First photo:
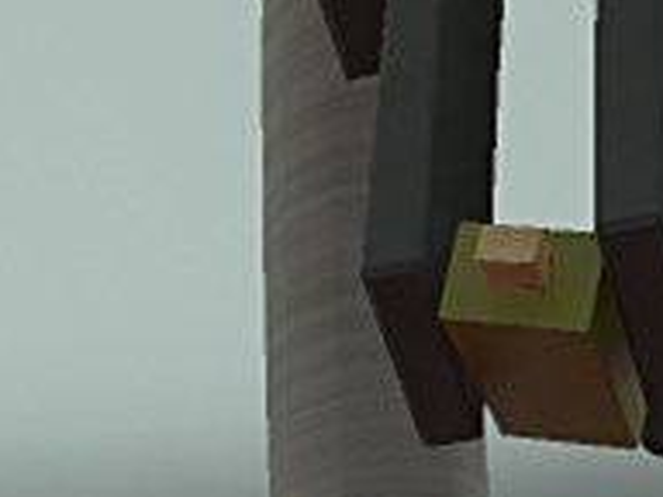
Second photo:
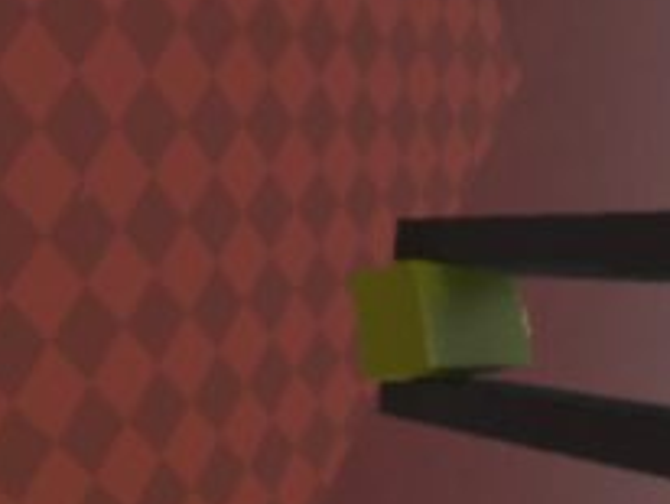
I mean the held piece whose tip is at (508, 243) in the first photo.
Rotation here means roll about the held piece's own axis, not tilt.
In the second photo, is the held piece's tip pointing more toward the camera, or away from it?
Away
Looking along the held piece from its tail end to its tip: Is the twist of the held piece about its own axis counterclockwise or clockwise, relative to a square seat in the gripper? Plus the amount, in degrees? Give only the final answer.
Counterclockwise, 16 degrees
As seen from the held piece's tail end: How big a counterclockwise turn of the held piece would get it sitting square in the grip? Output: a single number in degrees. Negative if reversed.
-16
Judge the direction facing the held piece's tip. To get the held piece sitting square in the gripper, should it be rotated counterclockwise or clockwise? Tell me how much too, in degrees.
Counterclockwise, 16 degrees
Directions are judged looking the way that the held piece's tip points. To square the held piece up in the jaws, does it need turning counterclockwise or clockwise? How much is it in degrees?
Clockwise, 16 degrees
